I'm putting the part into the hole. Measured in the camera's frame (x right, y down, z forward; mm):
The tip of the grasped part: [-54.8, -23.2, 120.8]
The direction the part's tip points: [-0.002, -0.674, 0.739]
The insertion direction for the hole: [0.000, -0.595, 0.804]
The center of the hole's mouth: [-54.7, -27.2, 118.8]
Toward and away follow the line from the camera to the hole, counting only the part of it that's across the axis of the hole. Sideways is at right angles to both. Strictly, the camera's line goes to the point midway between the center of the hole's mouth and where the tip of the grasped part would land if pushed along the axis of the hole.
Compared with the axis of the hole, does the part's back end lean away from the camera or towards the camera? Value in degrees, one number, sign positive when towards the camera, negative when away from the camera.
-4
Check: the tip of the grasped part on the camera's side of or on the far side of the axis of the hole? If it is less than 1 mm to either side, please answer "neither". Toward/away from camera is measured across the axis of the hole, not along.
far side
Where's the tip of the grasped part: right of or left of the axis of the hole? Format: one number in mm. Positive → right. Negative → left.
3.1
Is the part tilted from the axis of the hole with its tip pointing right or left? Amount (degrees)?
4 degrees left
